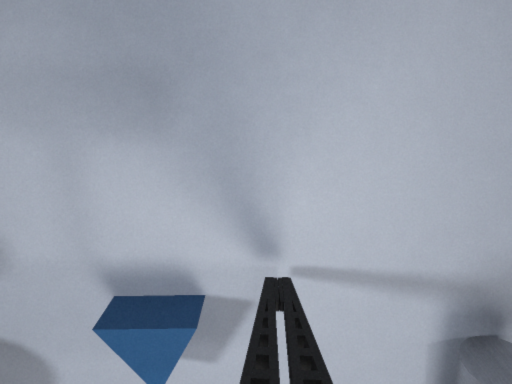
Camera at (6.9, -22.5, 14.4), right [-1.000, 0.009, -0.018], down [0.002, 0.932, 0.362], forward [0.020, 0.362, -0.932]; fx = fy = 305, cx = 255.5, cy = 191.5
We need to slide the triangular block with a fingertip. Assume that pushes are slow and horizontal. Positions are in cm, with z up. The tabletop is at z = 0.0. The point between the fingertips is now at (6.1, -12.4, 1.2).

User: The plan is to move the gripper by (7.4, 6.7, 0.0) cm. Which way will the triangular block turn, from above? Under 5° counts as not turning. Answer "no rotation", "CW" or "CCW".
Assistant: CW

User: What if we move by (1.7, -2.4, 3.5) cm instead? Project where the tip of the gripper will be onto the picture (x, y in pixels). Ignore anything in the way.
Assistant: (238, 287)

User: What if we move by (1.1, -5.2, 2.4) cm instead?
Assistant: (253, 210)
